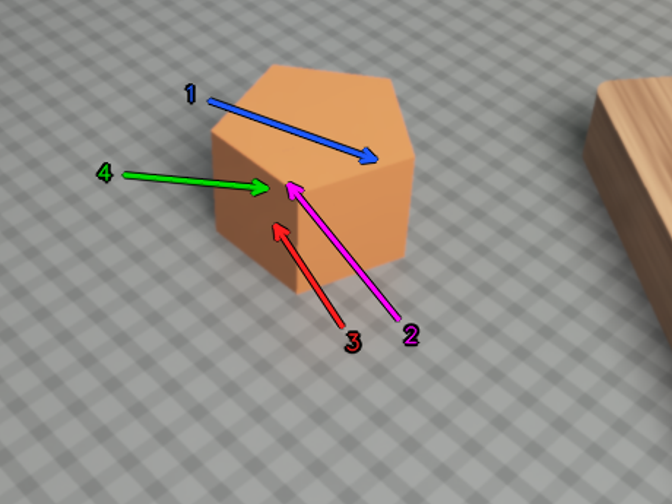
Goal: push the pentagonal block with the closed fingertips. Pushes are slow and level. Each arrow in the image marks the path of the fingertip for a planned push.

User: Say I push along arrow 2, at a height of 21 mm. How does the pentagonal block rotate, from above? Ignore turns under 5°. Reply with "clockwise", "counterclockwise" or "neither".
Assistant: clockwise

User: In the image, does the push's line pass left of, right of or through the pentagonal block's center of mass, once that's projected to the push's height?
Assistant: Left of it

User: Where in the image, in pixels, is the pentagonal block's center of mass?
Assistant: (316, 174)

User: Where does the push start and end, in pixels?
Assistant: From (398, 318) to (289, 185)
